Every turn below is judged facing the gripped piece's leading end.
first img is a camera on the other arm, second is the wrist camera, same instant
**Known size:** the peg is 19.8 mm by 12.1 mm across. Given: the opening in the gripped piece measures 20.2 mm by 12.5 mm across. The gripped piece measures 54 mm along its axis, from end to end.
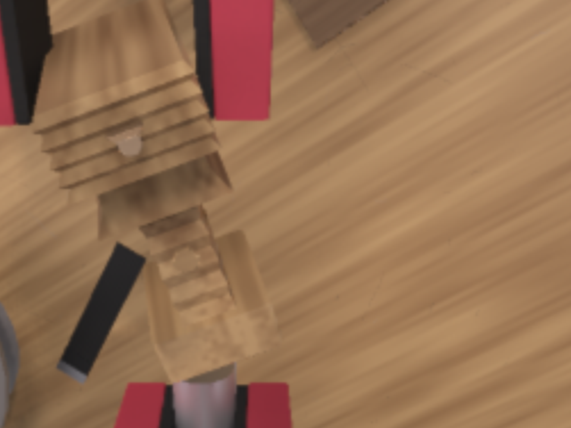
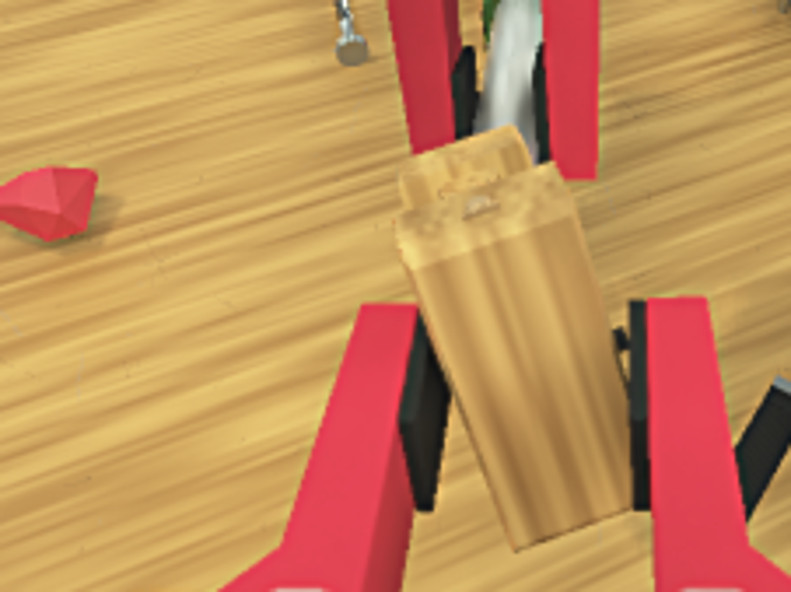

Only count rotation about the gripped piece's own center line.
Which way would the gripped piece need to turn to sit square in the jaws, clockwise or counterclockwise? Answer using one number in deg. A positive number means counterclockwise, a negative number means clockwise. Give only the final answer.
+12.2
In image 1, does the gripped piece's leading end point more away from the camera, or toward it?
away
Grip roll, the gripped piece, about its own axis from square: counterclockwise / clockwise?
clockwise
